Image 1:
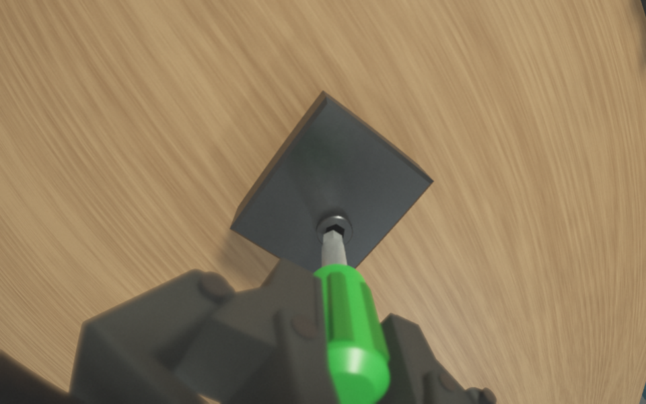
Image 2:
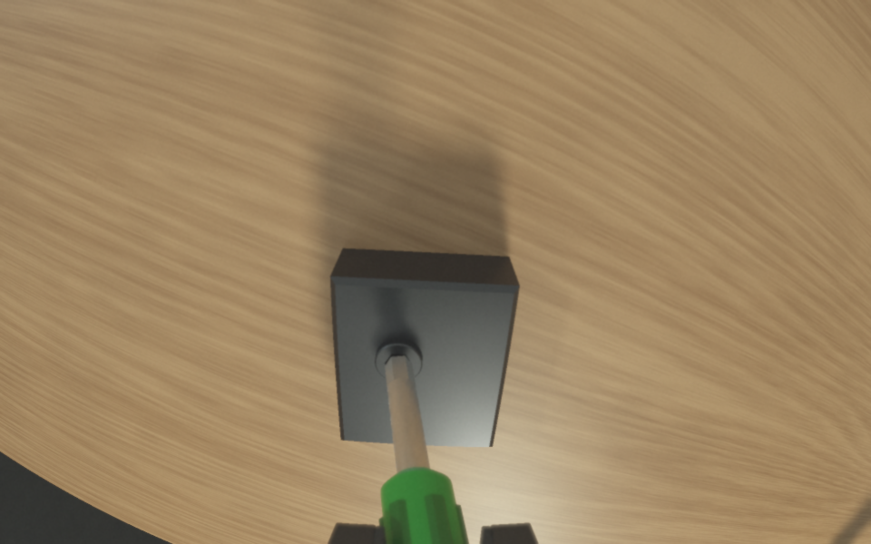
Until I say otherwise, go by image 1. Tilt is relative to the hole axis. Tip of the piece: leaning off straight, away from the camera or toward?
Away
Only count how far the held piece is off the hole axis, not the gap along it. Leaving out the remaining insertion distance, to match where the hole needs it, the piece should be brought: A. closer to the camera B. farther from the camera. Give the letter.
A
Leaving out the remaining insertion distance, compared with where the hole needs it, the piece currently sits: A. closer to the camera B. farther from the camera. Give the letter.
B
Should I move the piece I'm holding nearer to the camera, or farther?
I should move it nearer.
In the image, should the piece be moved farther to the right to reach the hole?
Yes
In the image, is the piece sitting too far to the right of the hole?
No
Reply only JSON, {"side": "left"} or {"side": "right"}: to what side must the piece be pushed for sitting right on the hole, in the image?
{"side": "right"}
